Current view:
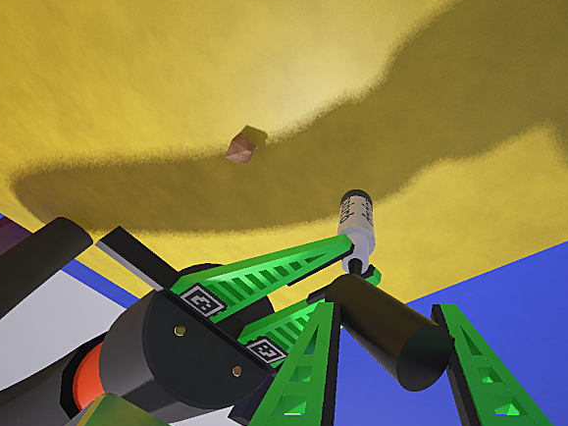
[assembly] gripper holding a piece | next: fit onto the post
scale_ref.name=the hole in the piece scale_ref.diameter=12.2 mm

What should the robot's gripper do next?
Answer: Tilt the piece's back end 27.6° left and 17.5° away from the camera, pivoting on its leading end. Move the piece 2.7 mm right. Then slide it straight on.
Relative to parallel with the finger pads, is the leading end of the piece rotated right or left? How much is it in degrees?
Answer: 28.1° left
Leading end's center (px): (346, 296)
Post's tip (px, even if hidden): (355, 280)
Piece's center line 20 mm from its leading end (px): (379, 322)
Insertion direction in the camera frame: [-0.01, -0.46, 0.89]
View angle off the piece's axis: 33.9°
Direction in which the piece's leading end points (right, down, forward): [-0.48, -0.17, 0.86]
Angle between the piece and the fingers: 32.3°
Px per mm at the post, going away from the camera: 2.4
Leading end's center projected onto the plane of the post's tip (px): (347, 280)
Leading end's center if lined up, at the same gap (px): (354, 295)
